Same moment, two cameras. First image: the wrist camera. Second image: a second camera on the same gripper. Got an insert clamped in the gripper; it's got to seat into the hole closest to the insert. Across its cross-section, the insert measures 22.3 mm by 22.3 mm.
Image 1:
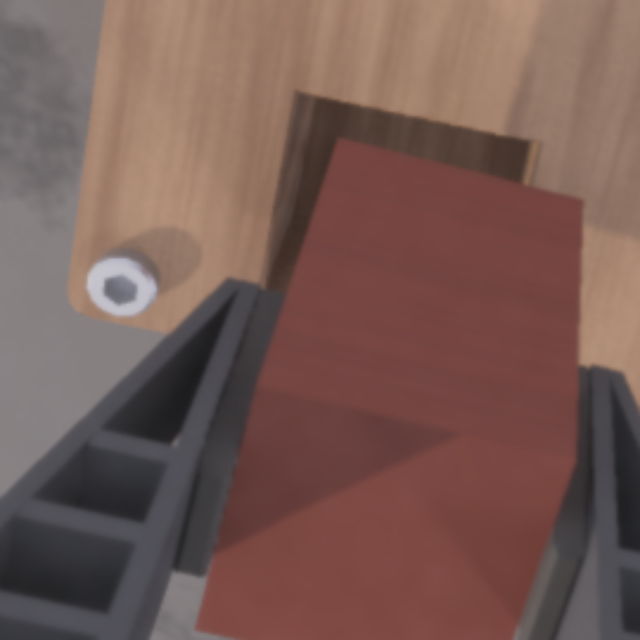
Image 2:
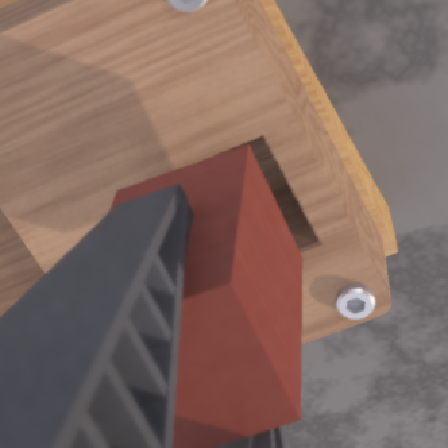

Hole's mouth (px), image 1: [397, 222]
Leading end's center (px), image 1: [431, 271]
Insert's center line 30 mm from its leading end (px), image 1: [385, 522]
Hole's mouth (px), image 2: [230, 215]
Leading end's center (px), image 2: [211, 224]
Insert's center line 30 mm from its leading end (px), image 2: [185, 366]
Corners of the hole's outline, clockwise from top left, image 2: [138, 187], [261, 137], [319, 243], [200, 288]
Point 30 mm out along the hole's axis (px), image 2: [212, 347]
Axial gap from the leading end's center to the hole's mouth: 7 mm
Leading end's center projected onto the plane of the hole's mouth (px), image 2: [215, 197]
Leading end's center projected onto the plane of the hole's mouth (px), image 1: [441, 225]

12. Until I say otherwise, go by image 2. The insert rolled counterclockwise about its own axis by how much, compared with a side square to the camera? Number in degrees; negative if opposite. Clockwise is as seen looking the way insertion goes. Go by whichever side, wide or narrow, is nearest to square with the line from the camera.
32

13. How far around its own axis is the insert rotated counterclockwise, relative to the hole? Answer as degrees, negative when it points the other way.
-3

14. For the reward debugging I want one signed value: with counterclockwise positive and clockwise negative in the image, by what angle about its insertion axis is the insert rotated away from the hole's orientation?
-3°

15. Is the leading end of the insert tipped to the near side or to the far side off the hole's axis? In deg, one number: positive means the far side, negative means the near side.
1

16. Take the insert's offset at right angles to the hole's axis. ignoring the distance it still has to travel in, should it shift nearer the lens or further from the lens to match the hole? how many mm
further from the lens, 3 mm

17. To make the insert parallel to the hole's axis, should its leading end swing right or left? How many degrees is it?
0°

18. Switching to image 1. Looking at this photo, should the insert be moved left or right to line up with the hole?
It should be moved left.

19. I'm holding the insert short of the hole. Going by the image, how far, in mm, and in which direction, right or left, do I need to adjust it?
4 mm, left
